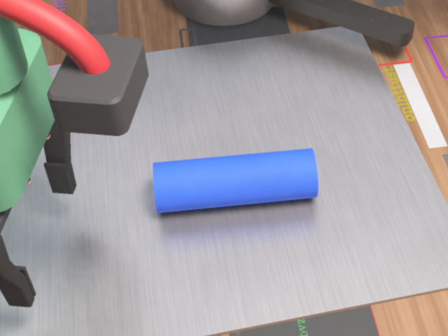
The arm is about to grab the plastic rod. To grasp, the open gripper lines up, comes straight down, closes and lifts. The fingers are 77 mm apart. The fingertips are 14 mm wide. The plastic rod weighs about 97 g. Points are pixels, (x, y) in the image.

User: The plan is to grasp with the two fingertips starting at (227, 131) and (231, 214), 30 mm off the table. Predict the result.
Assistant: It slips out of the fingers as they lift.
